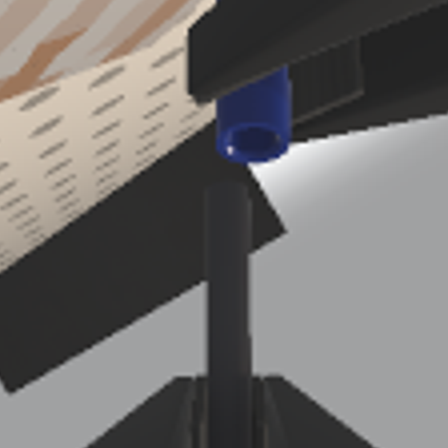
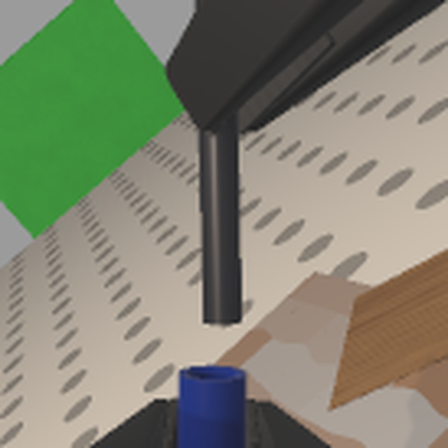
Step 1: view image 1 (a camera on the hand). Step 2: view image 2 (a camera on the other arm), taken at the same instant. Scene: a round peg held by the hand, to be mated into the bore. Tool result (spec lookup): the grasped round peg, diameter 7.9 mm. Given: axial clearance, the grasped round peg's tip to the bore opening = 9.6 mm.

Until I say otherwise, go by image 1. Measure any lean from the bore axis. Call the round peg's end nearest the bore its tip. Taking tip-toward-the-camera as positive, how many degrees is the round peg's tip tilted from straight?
2.3 degrees
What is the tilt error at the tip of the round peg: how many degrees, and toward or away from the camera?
2.3° toward the camera
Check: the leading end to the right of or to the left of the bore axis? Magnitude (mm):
Left, 4.8 mm
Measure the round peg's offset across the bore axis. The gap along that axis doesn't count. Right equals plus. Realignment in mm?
4.8 mm
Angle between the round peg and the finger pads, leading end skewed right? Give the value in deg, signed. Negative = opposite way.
-0.1
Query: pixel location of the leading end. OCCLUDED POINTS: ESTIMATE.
(227, 191)
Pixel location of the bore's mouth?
(252, 143)
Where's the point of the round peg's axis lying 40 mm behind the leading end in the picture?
(228, 395)
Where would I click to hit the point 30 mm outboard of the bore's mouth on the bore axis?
(255, 287)
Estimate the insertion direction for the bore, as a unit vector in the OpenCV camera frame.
[0.00, -0.93, 0.38]
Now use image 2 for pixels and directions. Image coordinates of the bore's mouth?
(212, 373)
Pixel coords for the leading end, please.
(222, 322)
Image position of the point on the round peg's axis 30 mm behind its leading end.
(219, 171)
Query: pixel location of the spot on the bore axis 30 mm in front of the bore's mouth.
(213, 222)
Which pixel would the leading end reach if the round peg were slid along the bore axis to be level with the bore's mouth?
(222, 368)
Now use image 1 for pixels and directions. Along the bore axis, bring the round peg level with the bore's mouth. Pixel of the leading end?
(227, 147)
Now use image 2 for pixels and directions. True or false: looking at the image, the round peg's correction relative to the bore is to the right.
False
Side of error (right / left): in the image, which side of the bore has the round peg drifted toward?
Right
